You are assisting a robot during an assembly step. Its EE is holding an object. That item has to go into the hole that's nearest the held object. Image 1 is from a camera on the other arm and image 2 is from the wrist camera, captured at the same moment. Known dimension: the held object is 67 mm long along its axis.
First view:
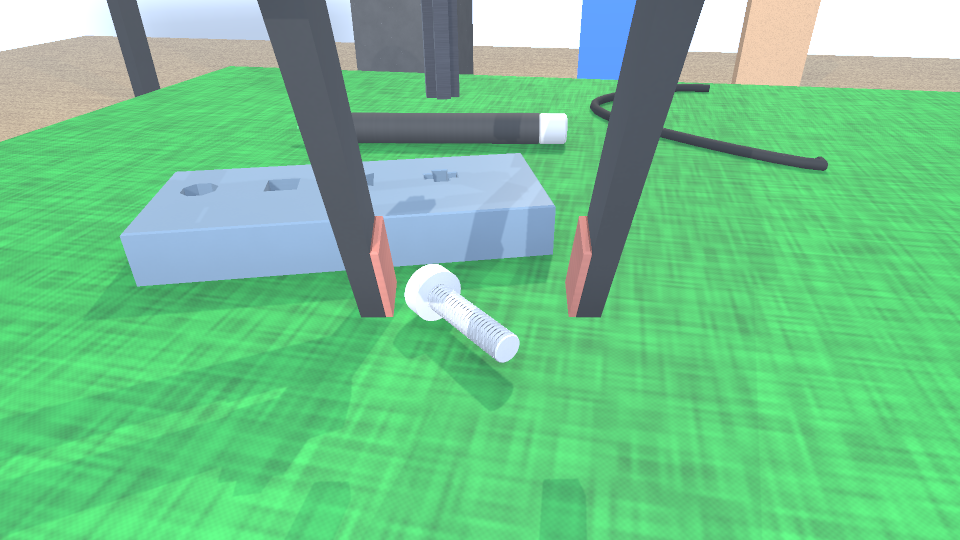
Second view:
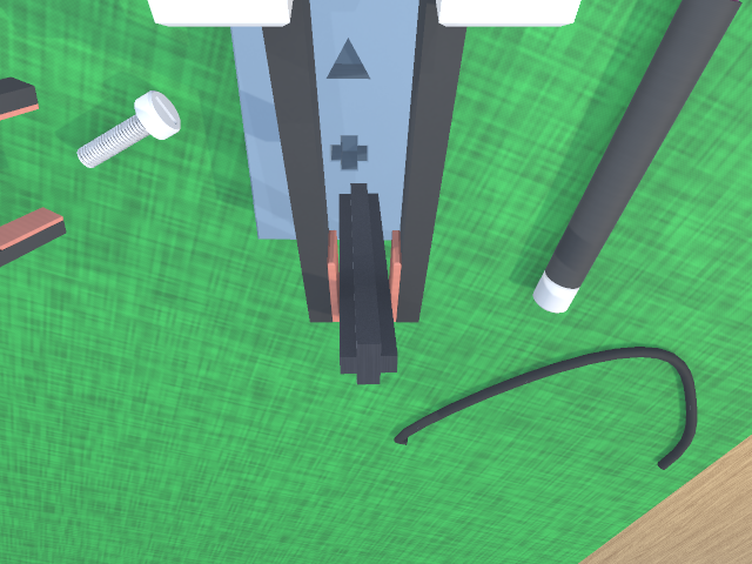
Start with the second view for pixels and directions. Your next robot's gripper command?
Tilt the object's back end 2.2 deg left, pivoting on its tip. Shift the object 3.6 mm left and 2.1 mm towards the camera. Then guide it straight in.
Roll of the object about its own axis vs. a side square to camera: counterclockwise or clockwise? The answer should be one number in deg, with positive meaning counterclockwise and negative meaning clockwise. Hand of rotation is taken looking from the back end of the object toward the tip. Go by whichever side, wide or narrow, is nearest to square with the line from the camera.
-2.7
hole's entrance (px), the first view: [440, 175]
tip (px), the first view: [442, 96]
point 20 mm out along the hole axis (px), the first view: [438, 121]
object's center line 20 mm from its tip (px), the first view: [440, 35]
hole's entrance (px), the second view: [348, 153]
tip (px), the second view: [358, 200]
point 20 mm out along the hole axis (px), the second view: [347, 181]
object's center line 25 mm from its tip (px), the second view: [361, 247]
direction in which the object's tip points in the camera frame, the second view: [-0.04, -0.61, 0.79]
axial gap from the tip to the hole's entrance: 28.0 mm
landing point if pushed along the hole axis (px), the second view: [359, 159]
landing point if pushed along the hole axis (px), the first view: [445, 171]
